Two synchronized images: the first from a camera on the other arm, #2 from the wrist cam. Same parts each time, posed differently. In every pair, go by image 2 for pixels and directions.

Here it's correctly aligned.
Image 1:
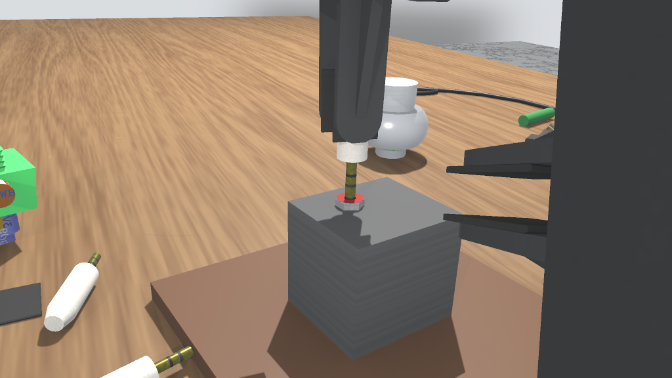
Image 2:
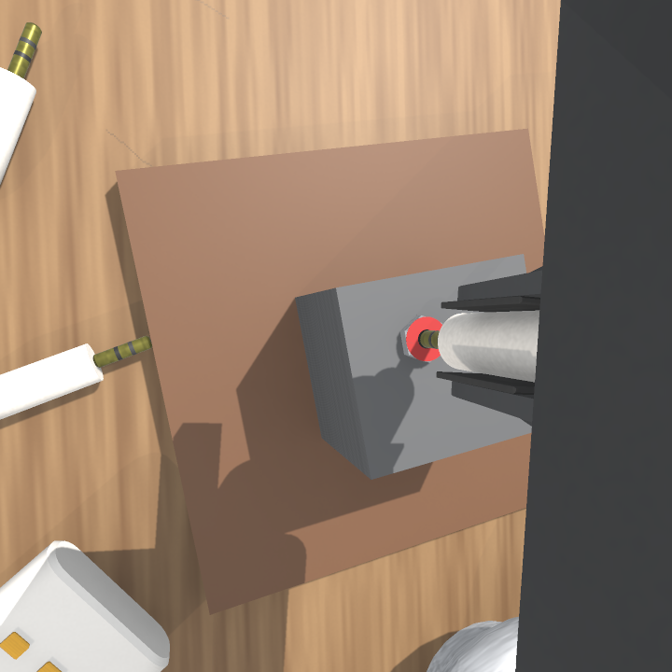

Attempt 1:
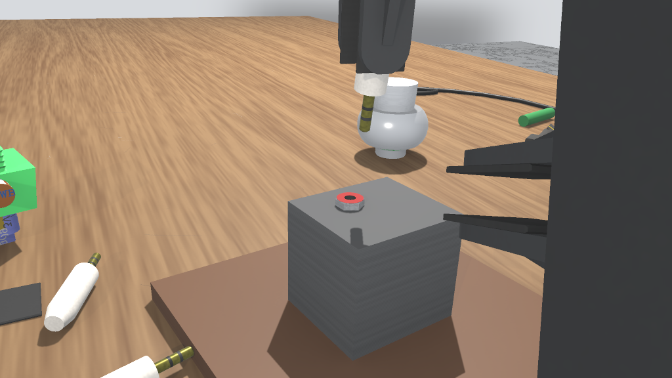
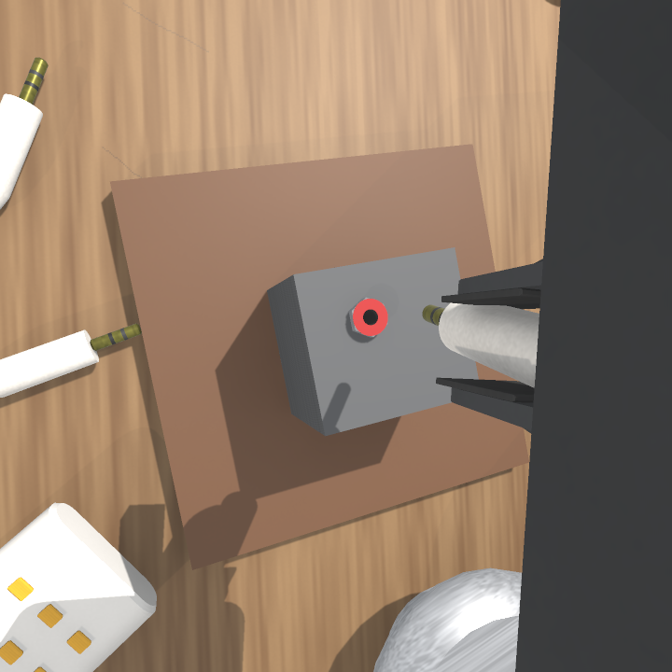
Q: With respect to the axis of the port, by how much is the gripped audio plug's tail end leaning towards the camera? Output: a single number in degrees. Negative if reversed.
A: 2
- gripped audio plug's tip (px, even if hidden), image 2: (429, 313)
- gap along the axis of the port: 23 mm

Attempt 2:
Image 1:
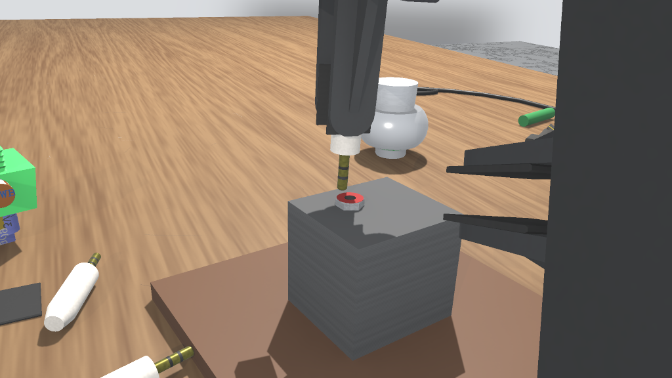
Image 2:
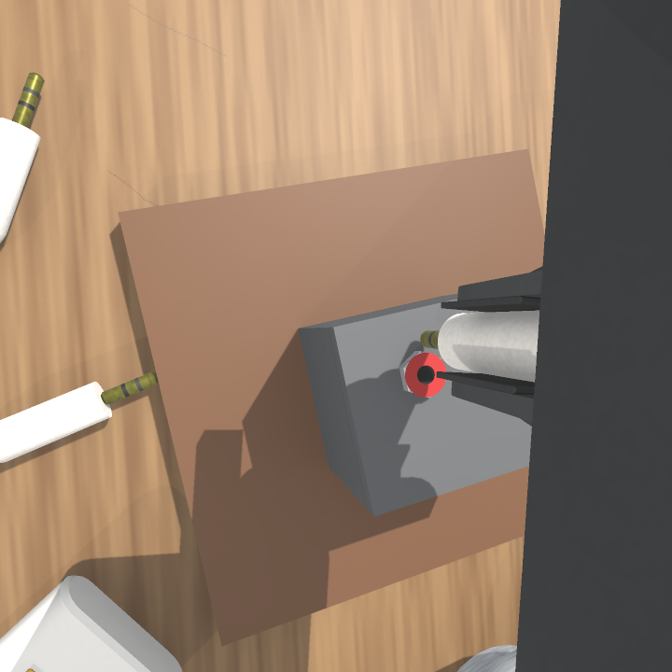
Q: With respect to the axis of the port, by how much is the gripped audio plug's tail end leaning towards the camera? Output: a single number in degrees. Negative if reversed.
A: -2
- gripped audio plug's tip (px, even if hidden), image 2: (427, 339)
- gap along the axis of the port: 0 mm

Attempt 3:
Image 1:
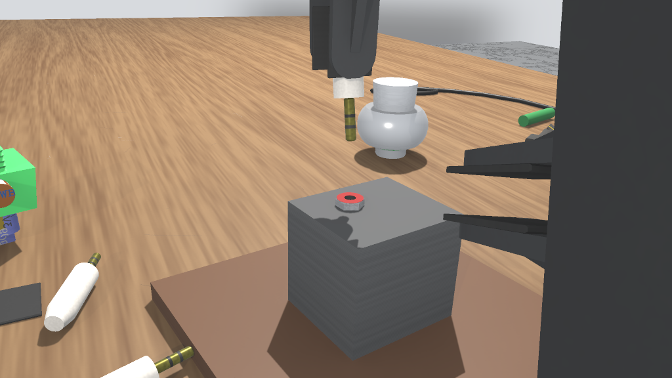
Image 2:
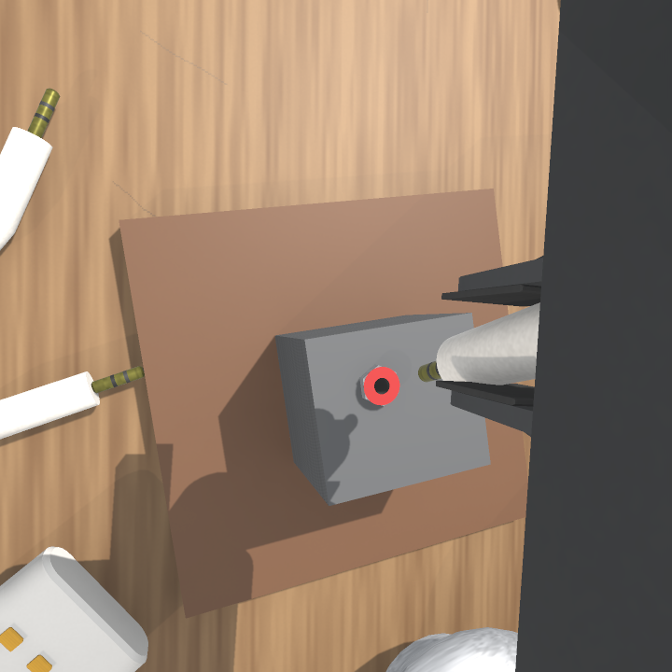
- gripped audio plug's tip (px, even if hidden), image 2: (424, 373)
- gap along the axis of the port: 18 mm

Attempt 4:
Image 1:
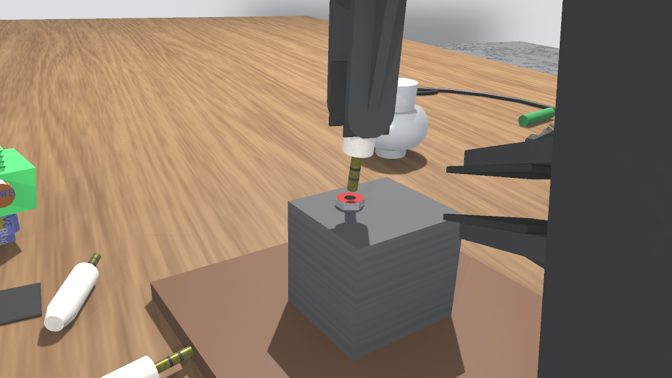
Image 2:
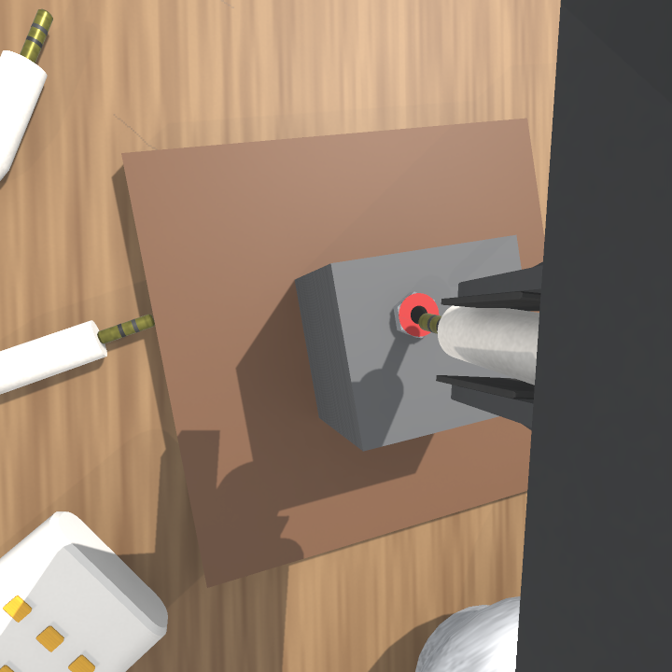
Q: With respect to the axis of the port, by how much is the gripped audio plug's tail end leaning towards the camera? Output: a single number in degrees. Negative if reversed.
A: -2
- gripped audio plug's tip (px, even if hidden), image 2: (425, 321)
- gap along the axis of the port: 3 mm

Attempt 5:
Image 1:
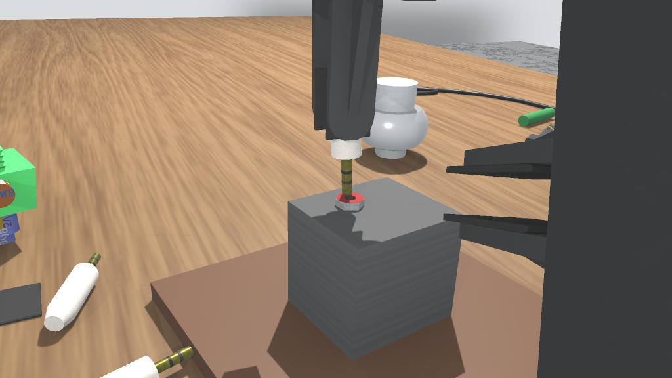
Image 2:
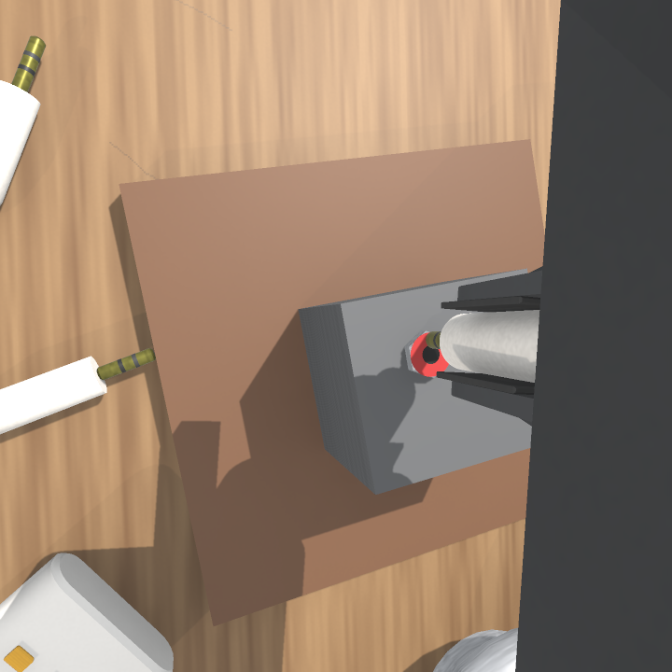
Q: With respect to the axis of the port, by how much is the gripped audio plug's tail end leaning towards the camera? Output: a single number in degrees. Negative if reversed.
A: 3
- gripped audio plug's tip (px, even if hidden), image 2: (432, 339)
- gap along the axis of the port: 0 mm
